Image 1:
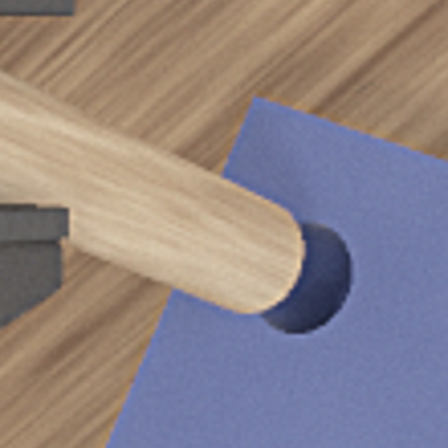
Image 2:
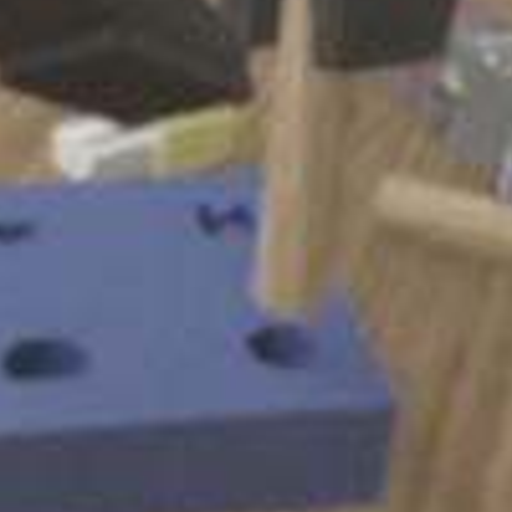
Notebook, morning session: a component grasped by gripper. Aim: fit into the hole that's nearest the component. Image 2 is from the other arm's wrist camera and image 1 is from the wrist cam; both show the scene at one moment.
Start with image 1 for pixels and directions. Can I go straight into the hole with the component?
Yes. It's lined up and straight, so guide it straight in.
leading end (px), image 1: [251, 256]
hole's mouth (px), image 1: [300, 277]
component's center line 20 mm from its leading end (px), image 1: [128, 201]
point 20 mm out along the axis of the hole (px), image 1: [185, 225]
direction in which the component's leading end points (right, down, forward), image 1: [0.64, 0.29, 0.71]
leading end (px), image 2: [290, 296]
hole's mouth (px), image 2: [284, 346]
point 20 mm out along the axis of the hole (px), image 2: [299, 228]
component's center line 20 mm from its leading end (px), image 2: [306, 173]
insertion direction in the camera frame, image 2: [-0.04, 0.70, 0.72]
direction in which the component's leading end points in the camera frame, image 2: [-0.04, 0.70, 0.72]
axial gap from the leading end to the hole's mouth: 8.7 mm
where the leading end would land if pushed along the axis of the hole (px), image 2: [284, 346]
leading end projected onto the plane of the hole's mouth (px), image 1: [299, 277]

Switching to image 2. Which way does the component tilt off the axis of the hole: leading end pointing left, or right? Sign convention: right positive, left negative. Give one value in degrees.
0

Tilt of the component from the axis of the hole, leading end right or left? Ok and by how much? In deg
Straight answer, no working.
0 degrees
